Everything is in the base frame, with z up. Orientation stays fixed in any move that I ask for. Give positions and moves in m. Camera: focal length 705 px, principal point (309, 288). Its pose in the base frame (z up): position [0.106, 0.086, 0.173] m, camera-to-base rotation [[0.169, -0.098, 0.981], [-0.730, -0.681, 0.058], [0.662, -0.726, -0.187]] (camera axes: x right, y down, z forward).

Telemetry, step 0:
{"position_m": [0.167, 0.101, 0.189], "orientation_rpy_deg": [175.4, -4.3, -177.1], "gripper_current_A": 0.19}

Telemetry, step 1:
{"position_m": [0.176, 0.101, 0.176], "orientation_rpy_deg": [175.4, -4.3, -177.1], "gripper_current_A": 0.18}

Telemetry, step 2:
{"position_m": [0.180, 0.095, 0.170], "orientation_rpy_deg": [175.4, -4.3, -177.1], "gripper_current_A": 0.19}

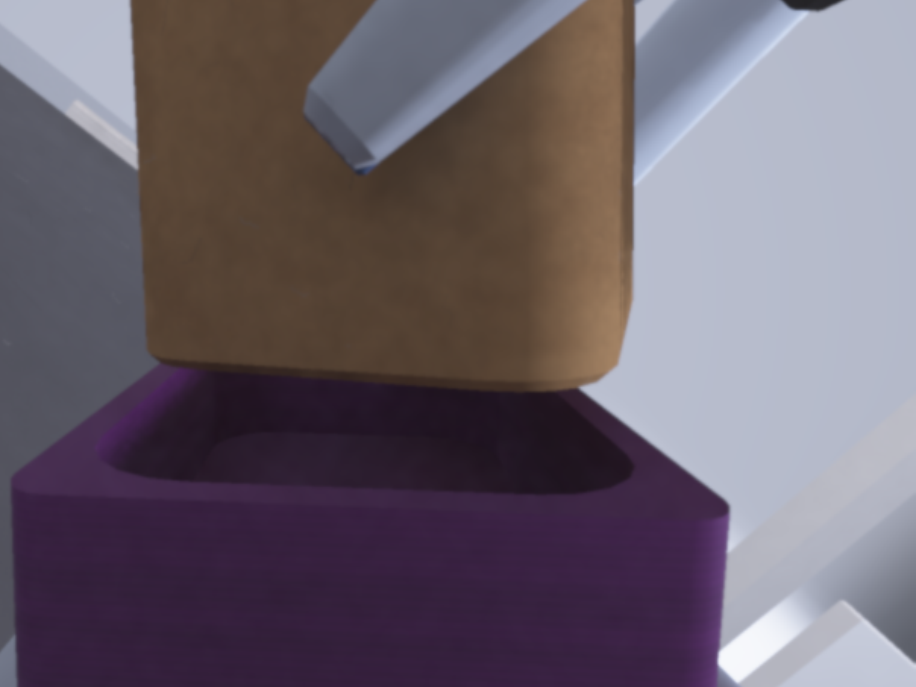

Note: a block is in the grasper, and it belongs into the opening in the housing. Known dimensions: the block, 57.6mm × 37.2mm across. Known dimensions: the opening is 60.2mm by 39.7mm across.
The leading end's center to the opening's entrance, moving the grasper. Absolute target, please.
[0.179, 0.097, 0.160]
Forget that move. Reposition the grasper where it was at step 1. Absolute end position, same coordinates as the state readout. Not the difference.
[0.176, 0.101, 0.176]
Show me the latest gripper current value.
0.19 A
